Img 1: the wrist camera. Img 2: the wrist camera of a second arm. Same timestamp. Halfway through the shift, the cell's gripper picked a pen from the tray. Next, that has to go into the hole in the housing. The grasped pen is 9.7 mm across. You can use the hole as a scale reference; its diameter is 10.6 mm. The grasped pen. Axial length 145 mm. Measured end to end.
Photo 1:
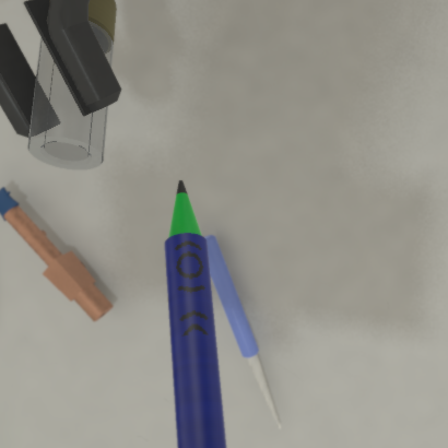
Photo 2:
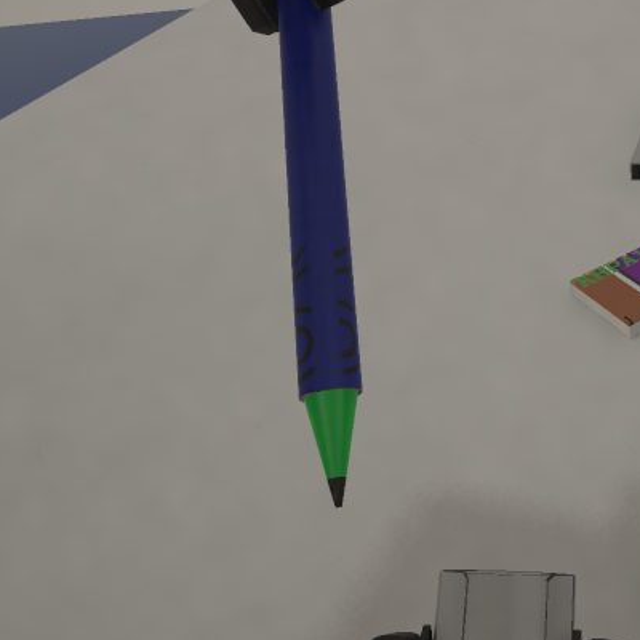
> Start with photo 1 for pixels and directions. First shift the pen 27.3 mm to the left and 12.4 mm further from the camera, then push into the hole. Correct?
No. Tilt the pen's rear end 5° to the left and 11° further from the camera, pivoting on its leading end. Then make that move, and guide it straight in.
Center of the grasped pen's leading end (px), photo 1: (180,181)
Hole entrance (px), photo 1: (66,154)
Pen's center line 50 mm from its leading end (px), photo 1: (197,385)
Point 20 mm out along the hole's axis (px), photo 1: (58,230)
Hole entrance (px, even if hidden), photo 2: (508,573)
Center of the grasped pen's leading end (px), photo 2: (338,507)
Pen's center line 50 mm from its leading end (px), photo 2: (318,203)
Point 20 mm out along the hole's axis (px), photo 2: (517,418)
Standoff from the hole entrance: 8.7 mm
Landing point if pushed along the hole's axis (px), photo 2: (329,570)
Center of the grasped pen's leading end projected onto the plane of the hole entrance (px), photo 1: (182,147)
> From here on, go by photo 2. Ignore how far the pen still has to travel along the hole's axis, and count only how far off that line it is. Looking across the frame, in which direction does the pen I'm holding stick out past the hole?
To the left.
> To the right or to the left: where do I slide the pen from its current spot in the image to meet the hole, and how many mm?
To the right, 24.2 mm
